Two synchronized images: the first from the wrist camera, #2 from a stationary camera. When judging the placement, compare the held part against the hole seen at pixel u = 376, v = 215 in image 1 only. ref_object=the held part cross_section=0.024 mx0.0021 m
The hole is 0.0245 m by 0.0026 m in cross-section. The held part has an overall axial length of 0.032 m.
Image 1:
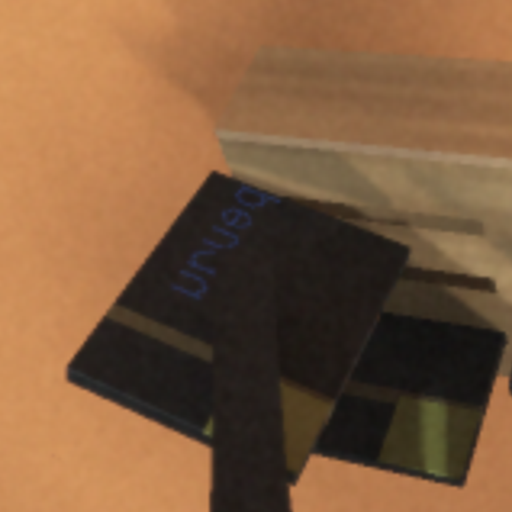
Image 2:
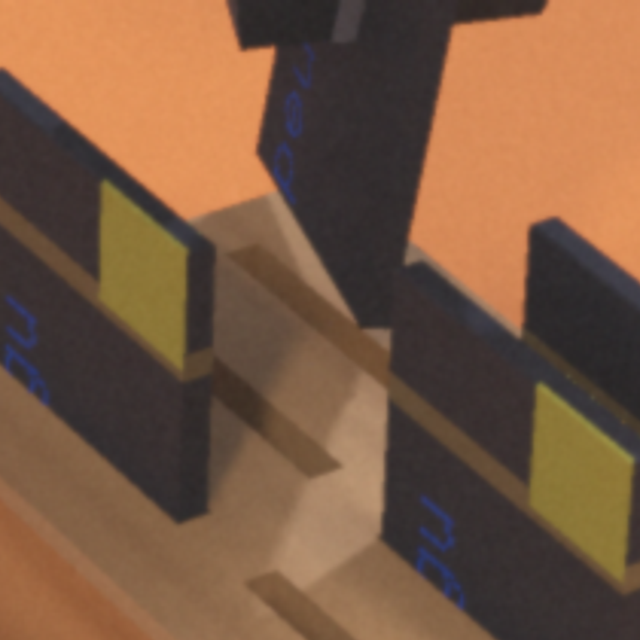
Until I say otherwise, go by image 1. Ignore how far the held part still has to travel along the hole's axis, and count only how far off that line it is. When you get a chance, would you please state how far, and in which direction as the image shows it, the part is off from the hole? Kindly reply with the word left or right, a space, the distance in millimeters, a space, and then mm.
left 6.9 mm
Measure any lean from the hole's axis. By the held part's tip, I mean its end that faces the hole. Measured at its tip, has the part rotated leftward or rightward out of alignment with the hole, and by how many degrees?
Rightward, 5°
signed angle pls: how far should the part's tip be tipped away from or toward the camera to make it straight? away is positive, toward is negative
-9°
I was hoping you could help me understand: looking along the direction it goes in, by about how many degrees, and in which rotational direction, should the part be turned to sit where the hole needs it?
18° counterclockwise
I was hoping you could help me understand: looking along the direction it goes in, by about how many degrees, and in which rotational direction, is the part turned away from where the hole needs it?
18° clockwise
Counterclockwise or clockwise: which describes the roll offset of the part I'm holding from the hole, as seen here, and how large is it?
Clockwise, 18°.
